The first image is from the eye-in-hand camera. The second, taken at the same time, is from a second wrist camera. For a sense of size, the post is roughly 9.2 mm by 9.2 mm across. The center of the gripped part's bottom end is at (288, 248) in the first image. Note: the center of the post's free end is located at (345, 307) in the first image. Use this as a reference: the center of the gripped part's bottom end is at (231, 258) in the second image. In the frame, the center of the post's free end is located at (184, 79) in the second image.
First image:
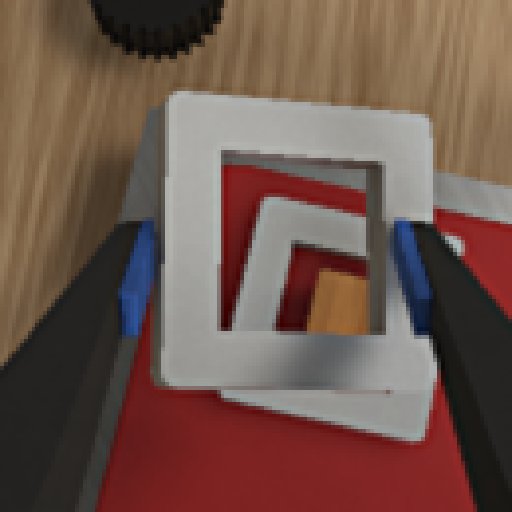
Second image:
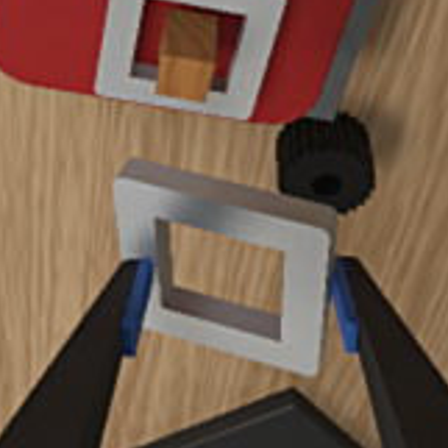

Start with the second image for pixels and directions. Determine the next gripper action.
Swing the gripped part's rear end 20.7° right, pivoting on its leading end. Turn it 12.9° clockwise, as seen from its rear end. Shift the gripped part 8.4 mm left. Then push it straight on.
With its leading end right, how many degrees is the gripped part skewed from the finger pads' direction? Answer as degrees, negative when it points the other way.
20.6
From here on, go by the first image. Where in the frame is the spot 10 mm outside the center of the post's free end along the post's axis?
(349, 297)
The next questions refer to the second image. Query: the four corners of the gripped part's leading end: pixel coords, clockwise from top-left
(127, 153), (340, 207), (325, 354), (140, 300)
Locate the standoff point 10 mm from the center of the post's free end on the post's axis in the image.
(182, 116)
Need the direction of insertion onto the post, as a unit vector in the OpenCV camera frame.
[-0.05, -0.64, 0.77]
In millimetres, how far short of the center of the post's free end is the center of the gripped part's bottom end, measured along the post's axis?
40.1 mm
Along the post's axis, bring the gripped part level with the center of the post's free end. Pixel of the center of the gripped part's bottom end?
(232, 84)
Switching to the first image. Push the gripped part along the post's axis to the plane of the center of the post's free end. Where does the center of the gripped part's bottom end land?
(285, 298)
